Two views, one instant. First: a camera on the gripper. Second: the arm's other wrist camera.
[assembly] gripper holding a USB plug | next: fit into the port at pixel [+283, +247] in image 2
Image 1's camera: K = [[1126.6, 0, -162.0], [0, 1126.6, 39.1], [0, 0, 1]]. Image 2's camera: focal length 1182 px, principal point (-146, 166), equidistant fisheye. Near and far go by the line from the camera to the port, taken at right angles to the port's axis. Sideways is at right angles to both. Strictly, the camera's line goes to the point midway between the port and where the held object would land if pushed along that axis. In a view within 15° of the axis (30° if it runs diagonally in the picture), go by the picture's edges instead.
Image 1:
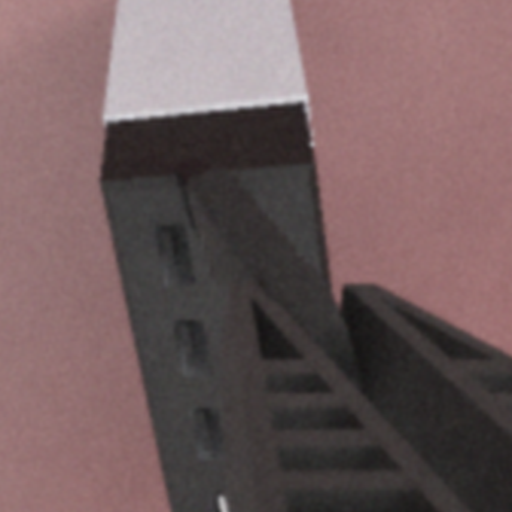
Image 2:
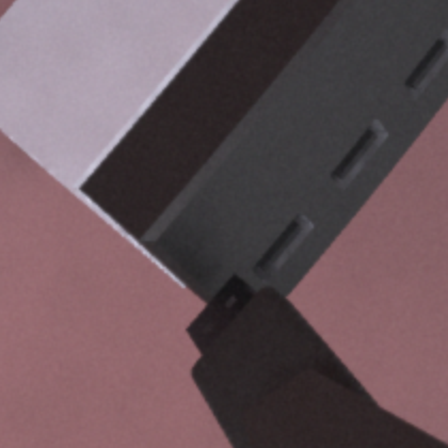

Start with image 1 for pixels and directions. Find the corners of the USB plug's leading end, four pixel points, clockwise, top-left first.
(172, 162), (200, 153), (218, 219), (191, 227)

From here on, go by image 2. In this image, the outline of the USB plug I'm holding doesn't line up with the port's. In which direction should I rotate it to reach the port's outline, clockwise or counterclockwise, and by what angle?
Clockwise, 4.7°.

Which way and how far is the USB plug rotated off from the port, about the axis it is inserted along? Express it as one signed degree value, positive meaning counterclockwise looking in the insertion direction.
+4.7°

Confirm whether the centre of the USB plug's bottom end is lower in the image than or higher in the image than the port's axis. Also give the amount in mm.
lower, 14.1 mm

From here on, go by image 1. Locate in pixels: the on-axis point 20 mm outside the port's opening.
(173, 334)

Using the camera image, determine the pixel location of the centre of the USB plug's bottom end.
(195, 191)

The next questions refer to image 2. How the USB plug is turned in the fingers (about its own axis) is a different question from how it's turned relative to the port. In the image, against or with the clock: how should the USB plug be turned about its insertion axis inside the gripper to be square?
with the clock

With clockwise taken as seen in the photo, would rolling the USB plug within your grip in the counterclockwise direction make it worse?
Yes

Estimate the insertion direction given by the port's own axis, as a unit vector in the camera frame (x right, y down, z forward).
[-0.31, -0.37, 0.88]

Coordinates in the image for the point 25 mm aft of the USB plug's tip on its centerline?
(268, 377)

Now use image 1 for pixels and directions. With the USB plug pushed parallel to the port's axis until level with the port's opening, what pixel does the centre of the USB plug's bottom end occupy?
(195, 180)

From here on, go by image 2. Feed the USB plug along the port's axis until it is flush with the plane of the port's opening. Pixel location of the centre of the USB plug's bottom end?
(208, 299)

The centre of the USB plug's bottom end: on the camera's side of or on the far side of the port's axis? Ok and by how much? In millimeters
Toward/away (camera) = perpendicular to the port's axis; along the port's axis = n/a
camera's side, 6.6 mm

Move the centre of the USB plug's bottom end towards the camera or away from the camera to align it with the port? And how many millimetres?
away, 6.6 mm

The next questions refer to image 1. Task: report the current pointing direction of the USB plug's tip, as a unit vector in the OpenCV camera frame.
[0.00, -0.28, 0.96]

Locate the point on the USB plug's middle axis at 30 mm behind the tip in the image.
(263, 281)

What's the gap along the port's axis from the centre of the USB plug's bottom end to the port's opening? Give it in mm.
3.2 mm

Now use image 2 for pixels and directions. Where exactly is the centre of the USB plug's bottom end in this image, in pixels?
(218, 308)

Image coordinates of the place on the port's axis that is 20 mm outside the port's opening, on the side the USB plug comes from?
(358, 303)

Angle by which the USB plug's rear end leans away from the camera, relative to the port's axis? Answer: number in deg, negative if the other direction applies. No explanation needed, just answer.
-18.3

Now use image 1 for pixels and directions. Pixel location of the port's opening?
(174, 255)

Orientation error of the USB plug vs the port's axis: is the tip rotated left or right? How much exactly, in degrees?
left, 16.5°

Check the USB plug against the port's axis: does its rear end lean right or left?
right

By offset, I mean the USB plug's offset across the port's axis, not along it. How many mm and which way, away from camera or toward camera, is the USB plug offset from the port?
15.3 mm toward the camera.

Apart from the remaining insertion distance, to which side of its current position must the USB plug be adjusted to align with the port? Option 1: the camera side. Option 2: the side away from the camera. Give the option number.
2
